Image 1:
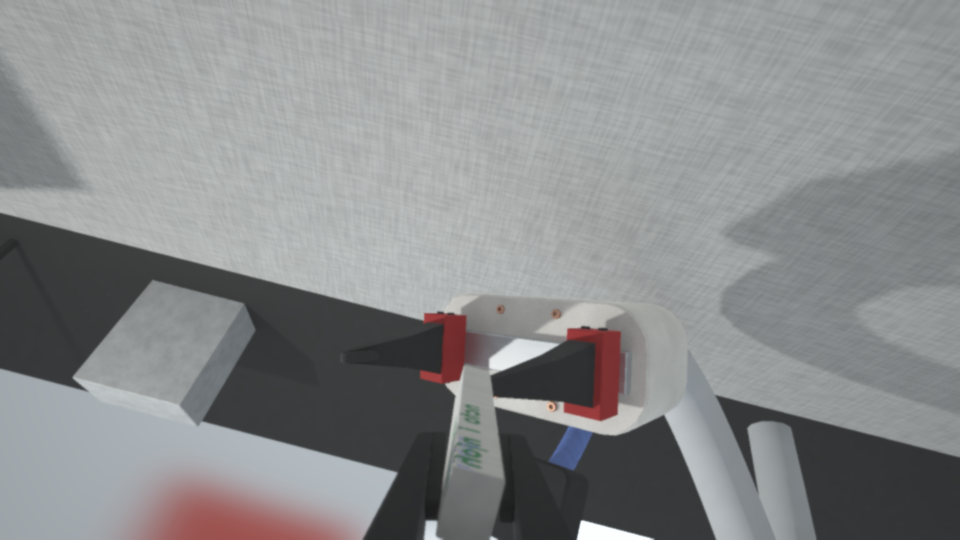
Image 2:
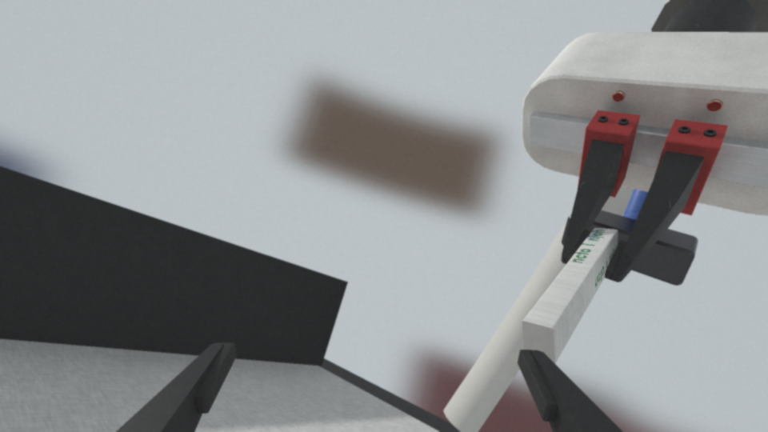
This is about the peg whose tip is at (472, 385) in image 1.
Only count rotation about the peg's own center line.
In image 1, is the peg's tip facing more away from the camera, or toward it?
Away
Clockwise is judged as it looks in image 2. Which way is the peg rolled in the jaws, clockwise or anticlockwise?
Anticlockwise
